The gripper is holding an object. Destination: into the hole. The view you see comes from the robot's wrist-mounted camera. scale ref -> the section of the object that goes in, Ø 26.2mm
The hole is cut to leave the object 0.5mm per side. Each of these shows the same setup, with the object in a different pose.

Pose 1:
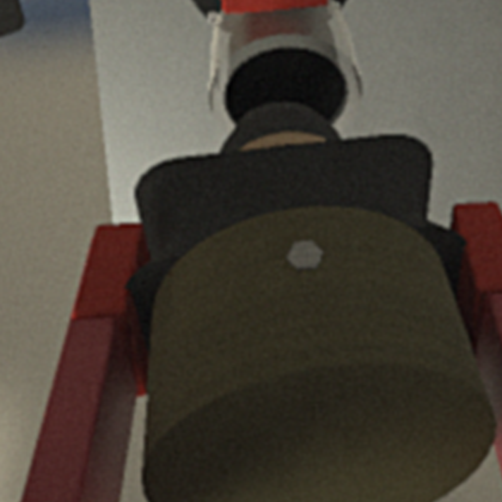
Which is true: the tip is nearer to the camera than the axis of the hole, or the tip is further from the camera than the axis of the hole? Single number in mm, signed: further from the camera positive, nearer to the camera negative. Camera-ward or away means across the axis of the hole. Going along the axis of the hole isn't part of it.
+0.2
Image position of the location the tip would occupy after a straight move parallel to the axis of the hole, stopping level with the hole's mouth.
[276, 99]

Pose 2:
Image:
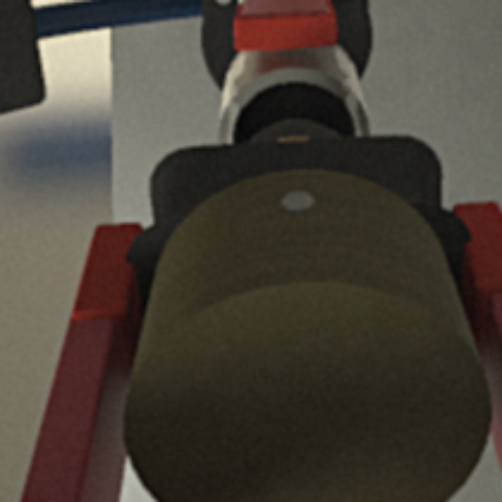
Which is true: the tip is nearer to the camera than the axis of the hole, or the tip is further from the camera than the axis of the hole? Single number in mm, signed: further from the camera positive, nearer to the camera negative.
0.0
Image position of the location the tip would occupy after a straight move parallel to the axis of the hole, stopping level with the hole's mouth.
[294, 137]

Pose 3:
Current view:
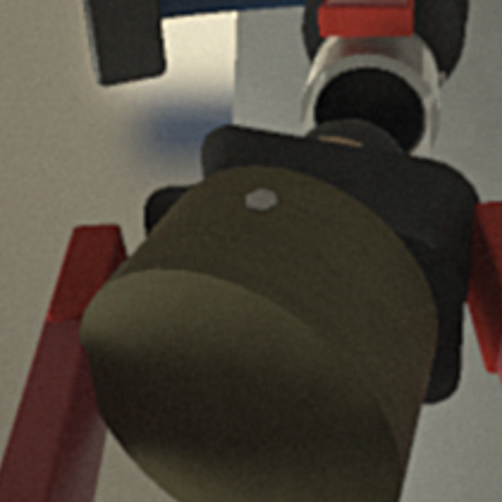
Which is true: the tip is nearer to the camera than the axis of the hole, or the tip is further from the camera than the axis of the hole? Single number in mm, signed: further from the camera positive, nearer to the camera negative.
-3.9
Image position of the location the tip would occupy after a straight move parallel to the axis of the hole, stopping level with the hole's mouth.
[367, 104]

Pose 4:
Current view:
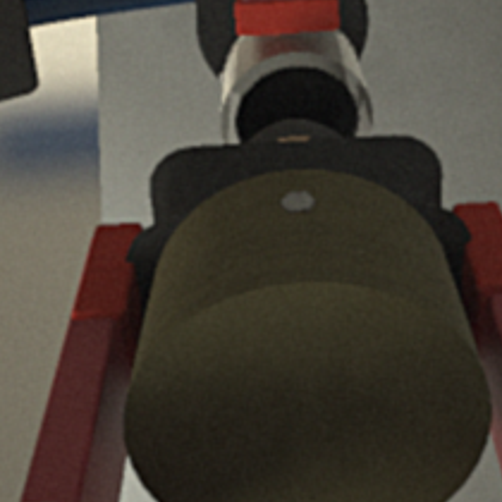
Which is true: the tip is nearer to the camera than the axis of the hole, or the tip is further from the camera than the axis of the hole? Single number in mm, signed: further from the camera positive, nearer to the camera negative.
+3.4
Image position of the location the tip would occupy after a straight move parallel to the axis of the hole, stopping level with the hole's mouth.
[293, 135]

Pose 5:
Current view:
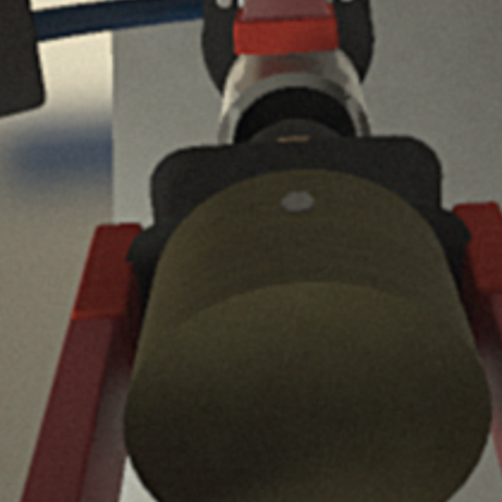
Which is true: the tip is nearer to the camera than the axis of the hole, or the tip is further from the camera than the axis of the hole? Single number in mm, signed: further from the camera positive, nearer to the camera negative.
-0.3
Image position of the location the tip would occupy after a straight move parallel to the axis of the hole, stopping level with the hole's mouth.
[294, 141]

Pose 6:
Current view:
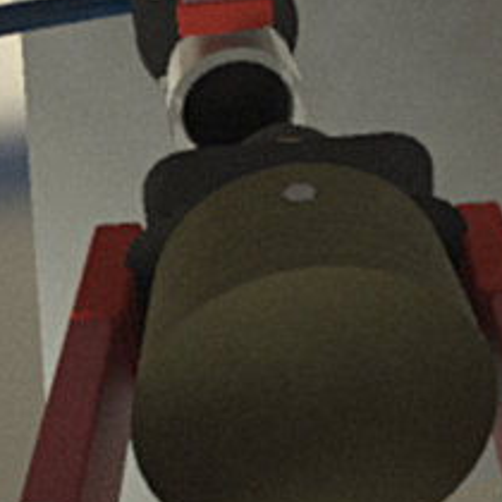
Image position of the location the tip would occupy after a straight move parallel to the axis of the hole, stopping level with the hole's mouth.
[269, 108]

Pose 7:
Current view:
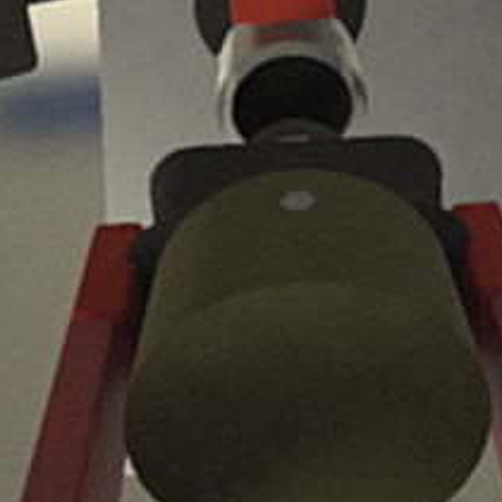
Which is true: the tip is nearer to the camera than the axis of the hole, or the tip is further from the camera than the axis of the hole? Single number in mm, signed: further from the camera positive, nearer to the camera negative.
+5.0
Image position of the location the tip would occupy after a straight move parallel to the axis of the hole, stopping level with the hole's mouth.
[292, 127]

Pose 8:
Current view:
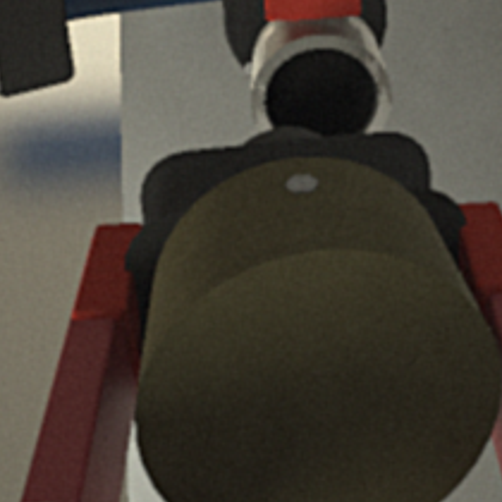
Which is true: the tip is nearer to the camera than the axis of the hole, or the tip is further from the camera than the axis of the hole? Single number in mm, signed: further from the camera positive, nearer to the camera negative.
+4.2
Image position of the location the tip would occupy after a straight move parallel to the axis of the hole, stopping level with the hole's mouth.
[281, 118]
